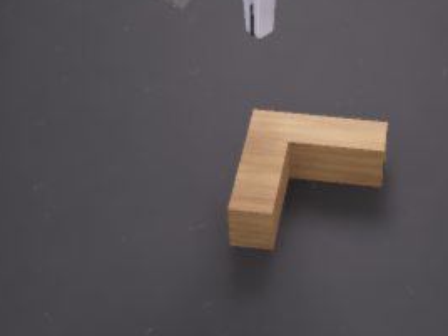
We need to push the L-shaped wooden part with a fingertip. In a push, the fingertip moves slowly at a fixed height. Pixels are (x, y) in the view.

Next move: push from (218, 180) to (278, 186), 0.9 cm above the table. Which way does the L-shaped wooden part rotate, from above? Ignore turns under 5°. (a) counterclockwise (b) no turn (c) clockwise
a
